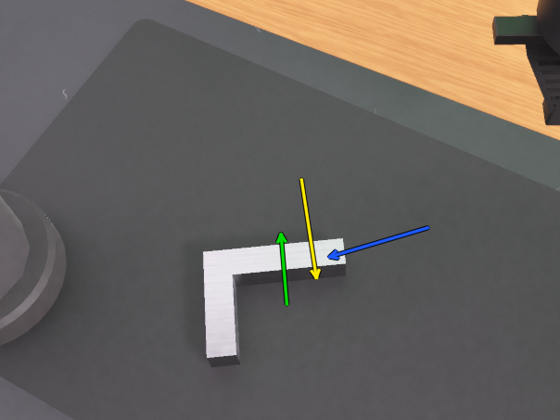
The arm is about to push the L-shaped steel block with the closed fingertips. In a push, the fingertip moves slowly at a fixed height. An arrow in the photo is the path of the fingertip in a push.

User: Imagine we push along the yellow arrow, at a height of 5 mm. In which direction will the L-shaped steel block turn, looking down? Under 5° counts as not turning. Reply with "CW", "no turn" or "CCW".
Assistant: CW

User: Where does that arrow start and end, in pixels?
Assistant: From (301, 179) to (316, 277)
